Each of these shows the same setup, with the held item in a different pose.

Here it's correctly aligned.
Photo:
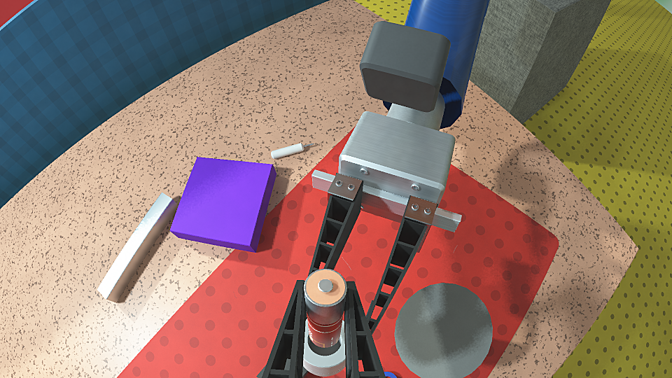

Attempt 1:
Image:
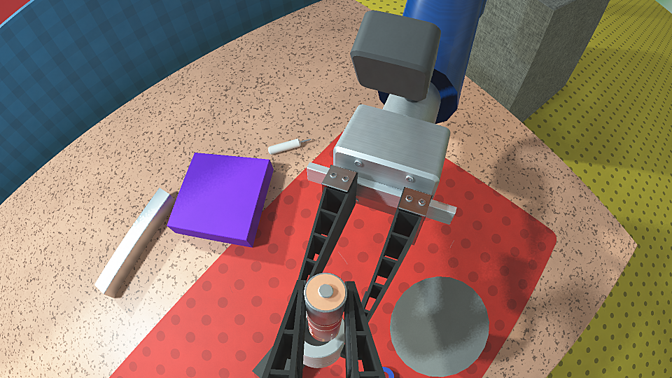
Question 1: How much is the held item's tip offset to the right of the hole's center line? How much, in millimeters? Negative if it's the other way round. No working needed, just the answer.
3.4

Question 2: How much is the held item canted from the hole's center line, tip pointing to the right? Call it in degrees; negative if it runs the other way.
-0.2

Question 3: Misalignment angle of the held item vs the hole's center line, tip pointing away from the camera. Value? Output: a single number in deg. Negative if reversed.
5.5
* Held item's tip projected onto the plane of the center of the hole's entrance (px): (324, 331)
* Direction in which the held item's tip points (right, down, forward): [-0.04, 0.60, 0.80]

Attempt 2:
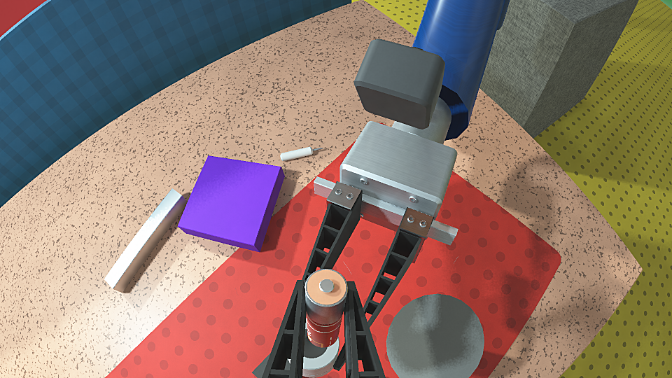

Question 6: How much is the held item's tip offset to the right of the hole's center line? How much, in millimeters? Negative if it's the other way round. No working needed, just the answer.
5.7

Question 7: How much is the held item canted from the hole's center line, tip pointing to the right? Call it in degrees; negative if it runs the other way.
-1.3

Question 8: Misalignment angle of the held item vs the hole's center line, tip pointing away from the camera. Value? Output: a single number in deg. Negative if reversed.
0.0
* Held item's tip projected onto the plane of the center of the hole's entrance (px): (322, 344)
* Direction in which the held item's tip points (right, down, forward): [-0.06, 0.67, 0.74]

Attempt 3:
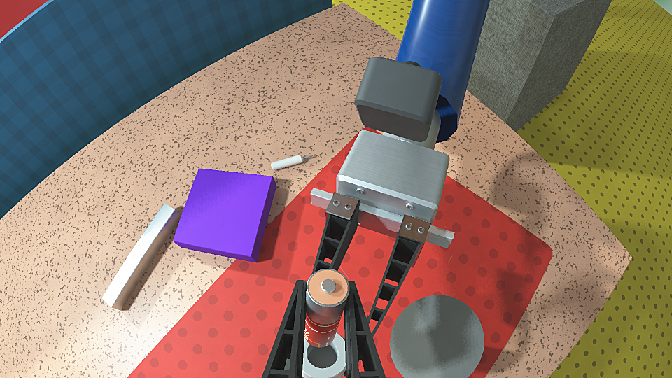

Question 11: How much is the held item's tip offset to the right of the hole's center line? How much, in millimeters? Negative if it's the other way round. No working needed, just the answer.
-1.2

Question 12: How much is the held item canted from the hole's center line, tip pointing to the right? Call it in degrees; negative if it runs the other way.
-3.8

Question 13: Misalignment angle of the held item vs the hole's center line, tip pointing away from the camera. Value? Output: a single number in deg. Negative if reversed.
0.2
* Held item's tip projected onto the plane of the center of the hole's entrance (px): (320, 347)
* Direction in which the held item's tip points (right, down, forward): [-0.10, 0.67, 0.74]

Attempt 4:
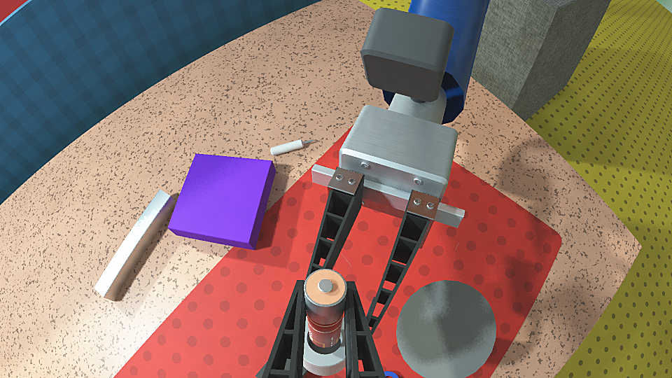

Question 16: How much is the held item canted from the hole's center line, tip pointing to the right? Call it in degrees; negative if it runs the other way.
0.0

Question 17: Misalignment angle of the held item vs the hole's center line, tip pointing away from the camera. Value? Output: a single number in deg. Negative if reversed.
0.0
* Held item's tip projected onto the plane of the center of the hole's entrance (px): (324, 336)
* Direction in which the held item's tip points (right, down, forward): [-0.03, 0.67, 0.74]

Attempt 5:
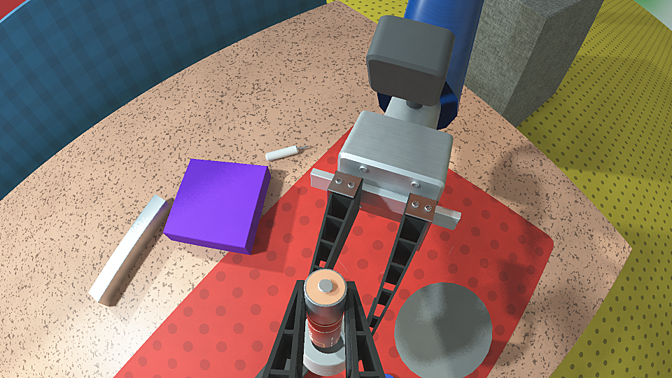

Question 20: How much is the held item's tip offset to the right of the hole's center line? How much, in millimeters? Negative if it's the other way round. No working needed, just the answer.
-1.8

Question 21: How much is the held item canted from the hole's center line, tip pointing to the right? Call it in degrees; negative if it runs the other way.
1.3

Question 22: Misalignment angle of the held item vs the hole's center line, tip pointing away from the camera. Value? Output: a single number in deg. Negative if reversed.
1.6
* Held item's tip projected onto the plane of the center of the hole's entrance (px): (324, 337)
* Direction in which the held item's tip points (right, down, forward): [-0.03, 0.67, 0.74]

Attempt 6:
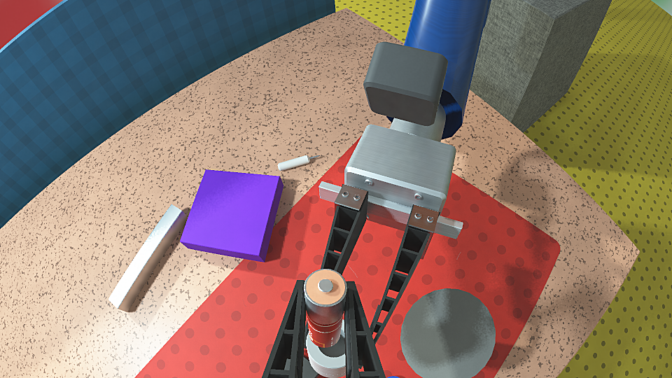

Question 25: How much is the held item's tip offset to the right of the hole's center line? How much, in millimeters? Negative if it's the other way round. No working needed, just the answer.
-4.3

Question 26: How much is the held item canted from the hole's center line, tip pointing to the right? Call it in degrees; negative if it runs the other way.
-1.1

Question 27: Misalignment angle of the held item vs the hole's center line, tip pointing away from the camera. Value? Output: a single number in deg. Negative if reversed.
1.8
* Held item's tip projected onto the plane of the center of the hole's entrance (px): (325, 346)
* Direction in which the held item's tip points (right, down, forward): [-0.03, 0.67, 0.74]

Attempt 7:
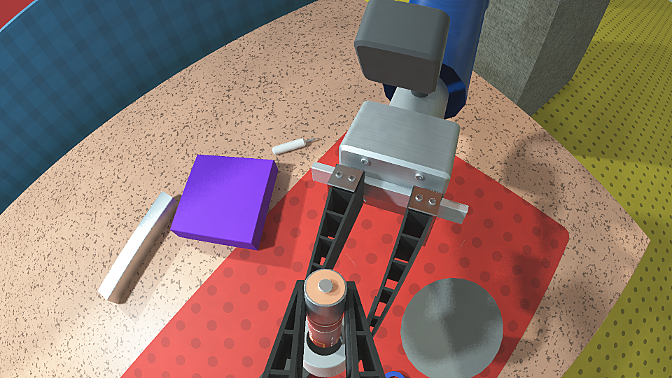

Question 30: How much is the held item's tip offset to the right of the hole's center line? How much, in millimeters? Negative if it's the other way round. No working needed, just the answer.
0.3

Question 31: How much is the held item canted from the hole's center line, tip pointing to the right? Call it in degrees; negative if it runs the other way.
-1.6
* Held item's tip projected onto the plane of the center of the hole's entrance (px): (324, 333)
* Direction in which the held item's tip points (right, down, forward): [-0.03, 0.67, 0.74]
